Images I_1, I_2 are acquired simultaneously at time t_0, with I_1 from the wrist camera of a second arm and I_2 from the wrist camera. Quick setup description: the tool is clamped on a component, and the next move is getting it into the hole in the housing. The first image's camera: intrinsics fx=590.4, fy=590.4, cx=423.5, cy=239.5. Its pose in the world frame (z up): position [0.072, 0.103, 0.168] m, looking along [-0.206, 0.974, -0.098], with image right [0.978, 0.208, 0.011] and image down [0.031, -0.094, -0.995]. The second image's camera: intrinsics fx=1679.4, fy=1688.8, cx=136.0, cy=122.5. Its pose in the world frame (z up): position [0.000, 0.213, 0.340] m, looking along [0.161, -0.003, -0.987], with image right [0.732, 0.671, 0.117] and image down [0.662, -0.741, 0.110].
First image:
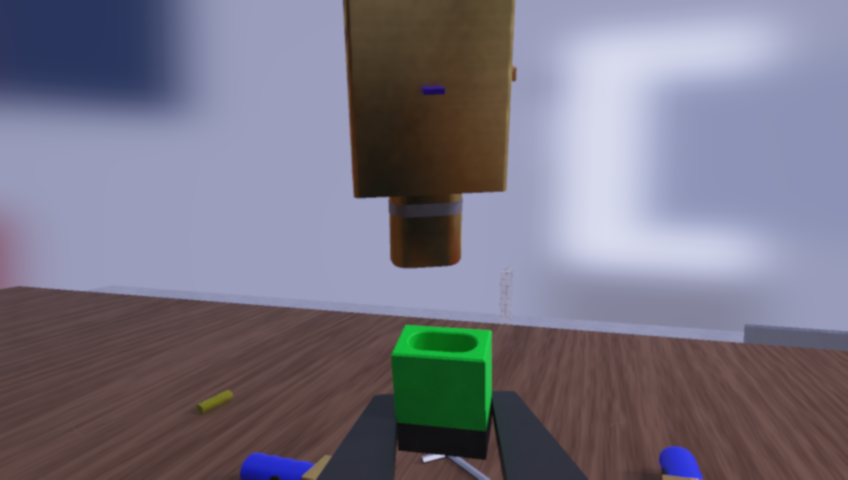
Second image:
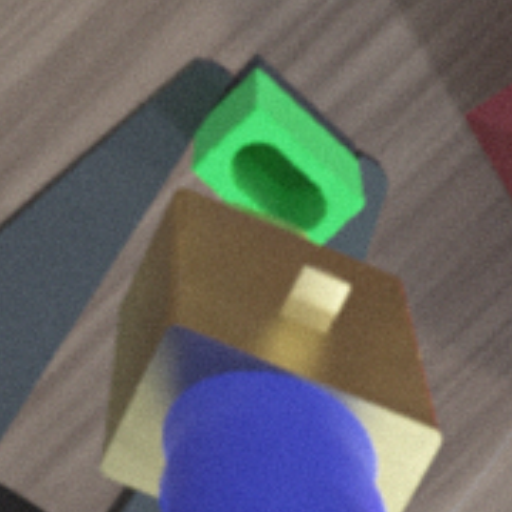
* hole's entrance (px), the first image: [442, 341]
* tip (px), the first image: [426, 260]
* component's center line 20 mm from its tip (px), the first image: [425, 157]
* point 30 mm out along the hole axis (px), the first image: [436, 200]
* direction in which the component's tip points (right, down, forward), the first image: [0.01, 0.93, 0.37]
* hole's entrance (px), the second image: [277, 187]
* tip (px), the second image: [256, 238]
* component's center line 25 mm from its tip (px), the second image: [262, 337]
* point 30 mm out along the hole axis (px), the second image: [279, 284]
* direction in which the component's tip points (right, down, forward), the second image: [0.04, -0.34, 0.94]
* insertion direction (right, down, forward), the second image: [0.07, -0.31, 0.95]
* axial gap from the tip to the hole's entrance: 18.3 mm
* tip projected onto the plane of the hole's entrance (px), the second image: [256, 183]
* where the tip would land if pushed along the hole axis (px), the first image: [430, 343]
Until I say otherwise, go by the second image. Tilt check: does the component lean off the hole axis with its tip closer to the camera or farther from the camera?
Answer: closer
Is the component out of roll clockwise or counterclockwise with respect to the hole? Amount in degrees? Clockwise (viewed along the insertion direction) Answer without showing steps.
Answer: 19° counterclockwise
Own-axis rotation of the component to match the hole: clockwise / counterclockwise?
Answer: clockwise
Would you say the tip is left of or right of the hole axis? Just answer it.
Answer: left
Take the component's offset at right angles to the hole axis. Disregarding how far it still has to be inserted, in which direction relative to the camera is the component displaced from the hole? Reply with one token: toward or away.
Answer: toward
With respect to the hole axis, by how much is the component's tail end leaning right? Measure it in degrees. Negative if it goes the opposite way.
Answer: +2
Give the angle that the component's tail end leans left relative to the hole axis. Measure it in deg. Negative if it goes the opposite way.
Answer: -2
